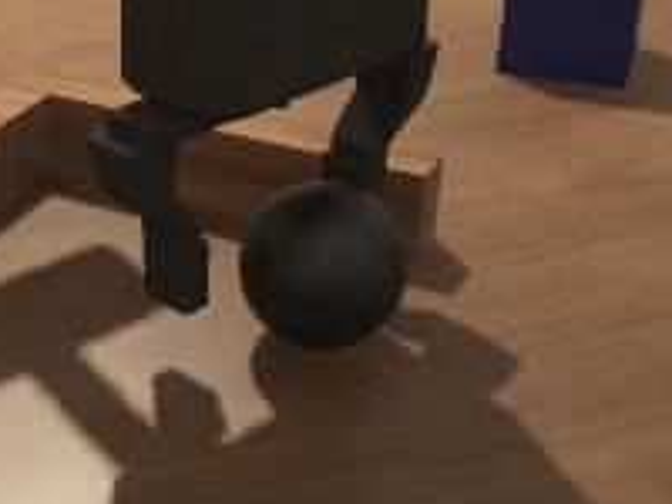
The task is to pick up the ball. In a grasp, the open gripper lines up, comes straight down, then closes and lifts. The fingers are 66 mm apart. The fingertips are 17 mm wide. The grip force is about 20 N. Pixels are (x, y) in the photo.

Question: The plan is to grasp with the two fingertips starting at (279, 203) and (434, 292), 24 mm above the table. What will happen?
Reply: It's held firmly, and lifts cleanly.
